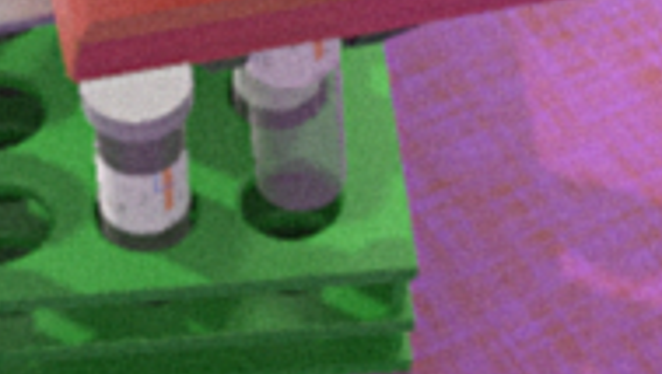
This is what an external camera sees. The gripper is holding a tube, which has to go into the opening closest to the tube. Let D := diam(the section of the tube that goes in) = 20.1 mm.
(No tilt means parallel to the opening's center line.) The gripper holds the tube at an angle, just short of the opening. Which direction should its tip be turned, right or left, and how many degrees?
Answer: Left, 3 degrees

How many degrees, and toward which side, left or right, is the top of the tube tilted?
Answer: 3 degrees, left

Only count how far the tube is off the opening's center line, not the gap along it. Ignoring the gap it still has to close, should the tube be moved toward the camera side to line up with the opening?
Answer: No

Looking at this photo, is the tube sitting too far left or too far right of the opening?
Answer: It's sitting too far right.

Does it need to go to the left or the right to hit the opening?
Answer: left
